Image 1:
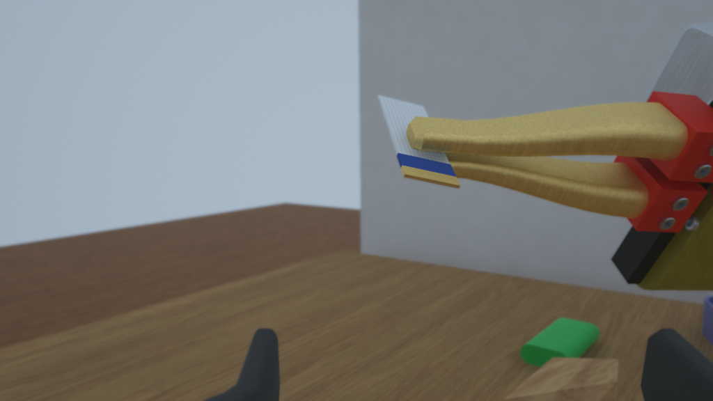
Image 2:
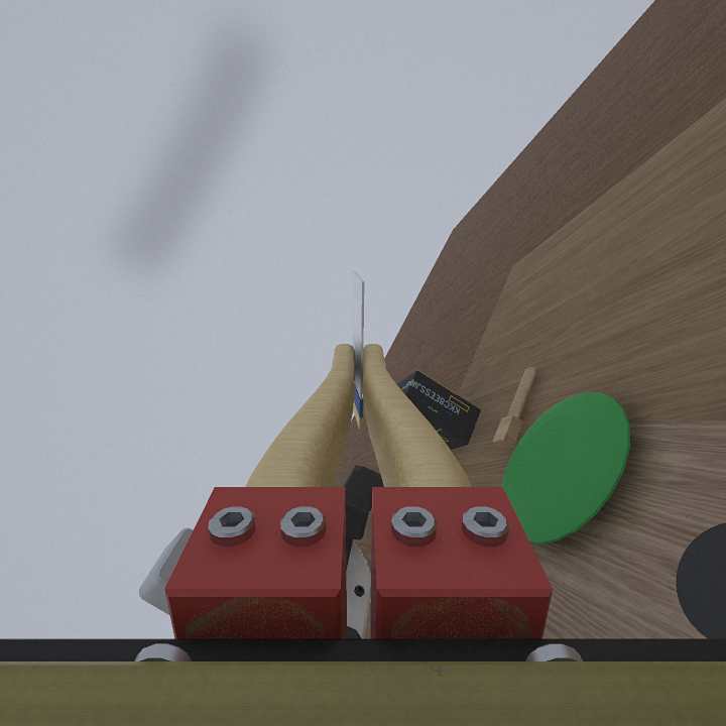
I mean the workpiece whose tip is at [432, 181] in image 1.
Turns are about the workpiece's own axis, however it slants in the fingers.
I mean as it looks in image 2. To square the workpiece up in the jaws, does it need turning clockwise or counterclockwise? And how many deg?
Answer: 9° clockwise
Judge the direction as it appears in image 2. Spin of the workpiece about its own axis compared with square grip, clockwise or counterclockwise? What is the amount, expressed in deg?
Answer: 9° counterclockwise
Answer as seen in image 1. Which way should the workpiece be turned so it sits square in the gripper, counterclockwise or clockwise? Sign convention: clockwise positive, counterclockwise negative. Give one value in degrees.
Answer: -9
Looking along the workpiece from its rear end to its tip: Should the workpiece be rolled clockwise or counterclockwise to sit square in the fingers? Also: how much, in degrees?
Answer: 9° clockwise
